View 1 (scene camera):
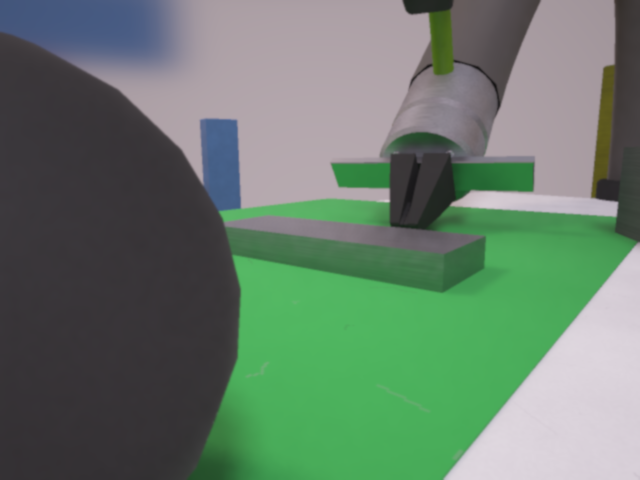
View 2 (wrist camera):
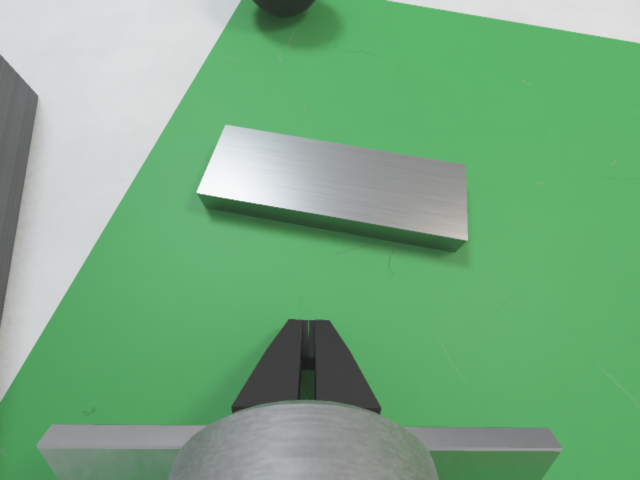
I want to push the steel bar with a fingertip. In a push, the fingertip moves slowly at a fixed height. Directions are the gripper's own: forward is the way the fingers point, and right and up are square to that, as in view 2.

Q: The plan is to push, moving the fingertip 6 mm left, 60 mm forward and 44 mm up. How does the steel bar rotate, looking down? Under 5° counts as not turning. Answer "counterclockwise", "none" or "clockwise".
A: clockwise

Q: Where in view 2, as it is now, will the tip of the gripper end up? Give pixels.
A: (300, 179)

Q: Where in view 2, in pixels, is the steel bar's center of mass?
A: (335, 186)
